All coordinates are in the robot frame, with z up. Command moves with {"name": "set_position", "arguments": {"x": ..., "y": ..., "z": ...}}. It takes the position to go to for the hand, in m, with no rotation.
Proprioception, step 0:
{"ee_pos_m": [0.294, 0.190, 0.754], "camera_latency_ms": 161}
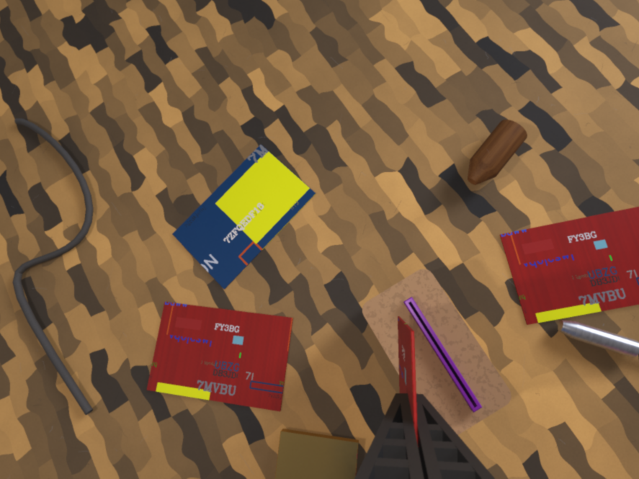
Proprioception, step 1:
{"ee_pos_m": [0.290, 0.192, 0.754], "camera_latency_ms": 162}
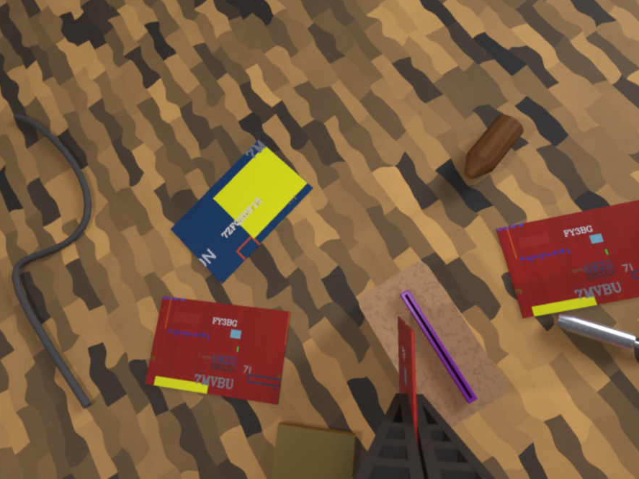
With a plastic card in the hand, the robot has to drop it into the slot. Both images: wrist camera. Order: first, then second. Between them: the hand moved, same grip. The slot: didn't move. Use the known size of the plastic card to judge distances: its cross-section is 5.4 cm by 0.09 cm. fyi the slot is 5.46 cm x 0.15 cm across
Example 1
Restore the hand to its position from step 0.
{"name": "set_position", "arguments": {"x": 0.294, "y": 0.190, "z": 0.754}}
